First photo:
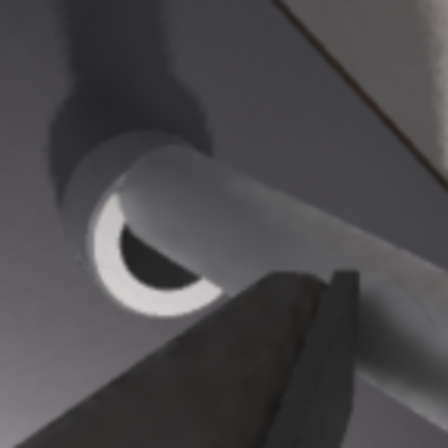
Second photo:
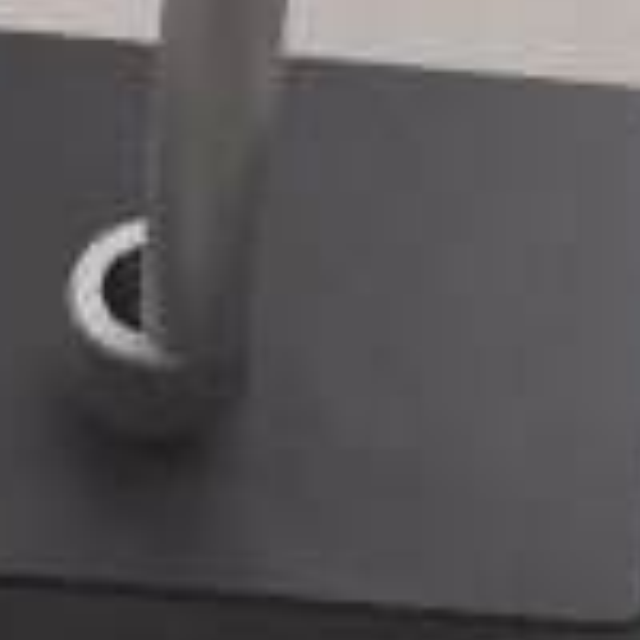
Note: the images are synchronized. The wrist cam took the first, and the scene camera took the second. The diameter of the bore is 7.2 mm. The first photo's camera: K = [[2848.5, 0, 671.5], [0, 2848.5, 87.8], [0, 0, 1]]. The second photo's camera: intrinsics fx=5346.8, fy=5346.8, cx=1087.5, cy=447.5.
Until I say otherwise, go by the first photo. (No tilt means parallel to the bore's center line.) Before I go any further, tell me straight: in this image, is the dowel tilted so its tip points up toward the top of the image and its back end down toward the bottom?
No

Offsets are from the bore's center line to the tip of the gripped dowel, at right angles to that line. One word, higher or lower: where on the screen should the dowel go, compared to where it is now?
lower

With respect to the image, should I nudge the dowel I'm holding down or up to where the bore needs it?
down
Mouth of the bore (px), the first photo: [171, 240]
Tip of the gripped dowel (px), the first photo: [171, 196]
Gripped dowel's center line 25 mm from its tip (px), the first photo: [282, 258]
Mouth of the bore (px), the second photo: [159, 288]
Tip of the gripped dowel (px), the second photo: [195, 313]
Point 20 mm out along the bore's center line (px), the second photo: [153, 89]
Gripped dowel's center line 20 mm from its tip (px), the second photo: [211, 141]
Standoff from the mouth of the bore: 0.5 mm
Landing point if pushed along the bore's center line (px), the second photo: [195, 318]
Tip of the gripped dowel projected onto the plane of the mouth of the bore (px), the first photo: [169, 195]

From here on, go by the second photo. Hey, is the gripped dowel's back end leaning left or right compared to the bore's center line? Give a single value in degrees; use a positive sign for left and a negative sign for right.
-3

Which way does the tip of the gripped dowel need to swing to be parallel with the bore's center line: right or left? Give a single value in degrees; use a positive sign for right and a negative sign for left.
3
